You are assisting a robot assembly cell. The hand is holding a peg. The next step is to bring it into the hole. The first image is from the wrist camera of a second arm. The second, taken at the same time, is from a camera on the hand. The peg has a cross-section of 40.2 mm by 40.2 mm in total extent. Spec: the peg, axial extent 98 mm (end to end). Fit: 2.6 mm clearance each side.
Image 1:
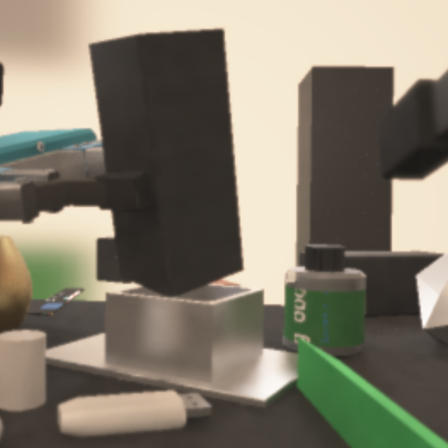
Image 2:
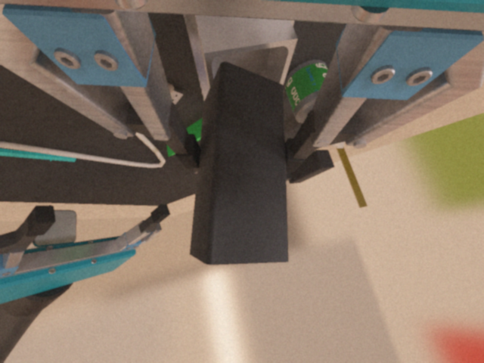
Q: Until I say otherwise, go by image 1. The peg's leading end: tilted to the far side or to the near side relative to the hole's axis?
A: far side
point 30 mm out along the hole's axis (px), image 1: (188, 222)
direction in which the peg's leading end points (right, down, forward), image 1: [0.10, 0.97, 0.23]
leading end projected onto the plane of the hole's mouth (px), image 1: (180, 292)
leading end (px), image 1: (180, 272)
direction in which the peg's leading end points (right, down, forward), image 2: [0.03, -0.97, 0.26]
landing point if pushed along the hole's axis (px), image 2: (238, 85)
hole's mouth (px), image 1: (187, 290)
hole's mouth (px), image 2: (248, 82)
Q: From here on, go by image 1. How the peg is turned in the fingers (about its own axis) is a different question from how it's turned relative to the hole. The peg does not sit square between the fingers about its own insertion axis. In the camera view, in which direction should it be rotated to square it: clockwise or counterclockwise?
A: Counterclockwise
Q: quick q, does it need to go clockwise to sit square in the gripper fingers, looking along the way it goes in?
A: no
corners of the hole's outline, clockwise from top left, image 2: (210, 57), (290, 44), (275, 99), (218, 110)
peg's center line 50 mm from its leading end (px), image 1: (168, 157)
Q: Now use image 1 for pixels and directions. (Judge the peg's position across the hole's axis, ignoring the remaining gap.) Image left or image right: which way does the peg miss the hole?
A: Image left
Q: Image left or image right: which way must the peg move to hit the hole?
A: Image right
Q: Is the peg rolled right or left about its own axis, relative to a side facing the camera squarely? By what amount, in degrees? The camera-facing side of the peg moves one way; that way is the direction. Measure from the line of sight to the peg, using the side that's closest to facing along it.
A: right, 35°
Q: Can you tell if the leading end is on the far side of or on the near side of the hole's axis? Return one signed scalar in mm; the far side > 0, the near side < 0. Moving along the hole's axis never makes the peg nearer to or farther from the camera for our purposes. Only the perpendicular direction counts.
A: -6
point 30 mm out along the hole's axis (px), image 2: (260, 121)
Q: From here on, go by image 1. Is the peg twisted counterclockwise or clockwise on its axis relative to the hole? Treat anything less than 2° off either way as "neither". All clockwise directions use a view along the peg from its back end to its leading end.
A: clockwise
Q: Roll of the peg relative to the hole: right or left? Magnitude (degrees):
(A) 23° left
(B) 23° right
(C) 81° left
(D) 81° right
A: A
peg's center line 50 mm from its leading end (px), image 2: (238, 169)
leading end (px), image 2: (241, 95)
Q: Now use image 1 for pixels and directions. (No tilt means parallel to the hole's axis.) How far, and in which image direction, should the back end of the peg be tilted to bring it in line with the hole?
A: 7° to the right
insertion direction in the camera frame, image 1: [-0.02, 1.00, 0.00]
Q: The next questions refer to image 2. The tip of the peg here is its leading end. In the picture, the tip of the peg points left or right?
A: right
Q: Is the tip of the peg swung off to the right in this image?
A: Yes.
